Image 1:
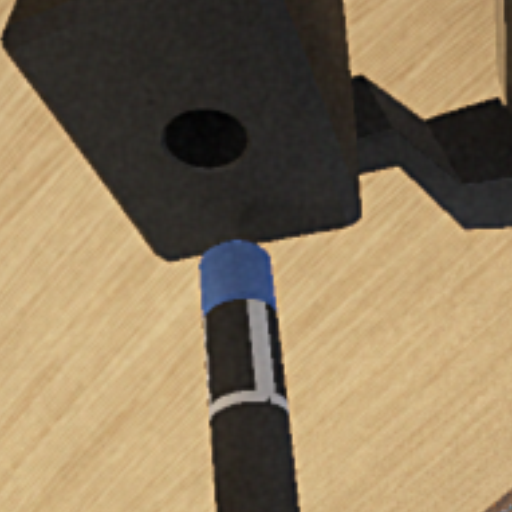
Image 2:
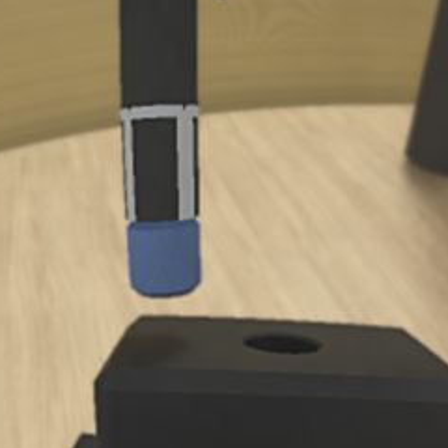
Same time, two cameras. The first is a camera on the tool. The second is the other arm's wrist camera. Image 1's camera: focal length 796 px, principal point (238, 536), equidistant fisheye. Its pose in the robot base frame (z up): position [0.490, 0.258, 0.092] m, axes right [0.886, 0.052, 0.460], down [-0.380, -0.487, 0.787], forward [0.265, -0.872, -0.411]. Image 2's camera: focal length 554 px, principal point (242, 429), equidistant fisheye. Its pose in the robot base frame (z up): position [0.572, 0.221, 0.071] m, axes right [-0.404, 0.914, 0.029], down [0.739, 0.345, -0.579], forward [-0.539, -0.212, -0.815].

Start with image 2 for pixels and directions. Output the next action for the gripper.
Swing the held pen's rear end 3° to the right and 6° away from the viewer, pivoting on its leading end. Shift the held pen 15 mm to the right and 1 mm toward the viewer. Then guide it straight in.
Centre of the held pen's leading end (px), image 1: (234, 257)
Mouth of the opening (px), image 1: (205, 142)
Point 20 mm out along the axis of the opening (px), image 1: (194, 278)
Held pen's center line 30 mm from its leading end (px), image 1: (255, 482)
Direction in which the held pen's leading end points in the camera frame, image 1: [-0.08, -0.95, 0.30]
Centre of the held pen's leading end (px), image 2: (166, 291)
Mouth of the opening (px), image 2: (282, 342)
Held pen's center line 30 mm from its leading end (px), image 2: (158, 47)
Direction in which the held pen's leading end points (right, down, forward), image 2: [0.00, 0.87, 0.50]
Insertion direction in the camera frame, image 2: [-0.05, 0.91, 0.41]
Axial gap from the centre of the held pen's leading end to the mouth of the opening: 6 mm
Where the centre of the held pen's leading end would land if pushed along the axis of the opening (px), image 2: (165, 334)
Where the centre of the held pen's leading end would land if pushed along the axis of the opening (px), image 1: (236, 223)
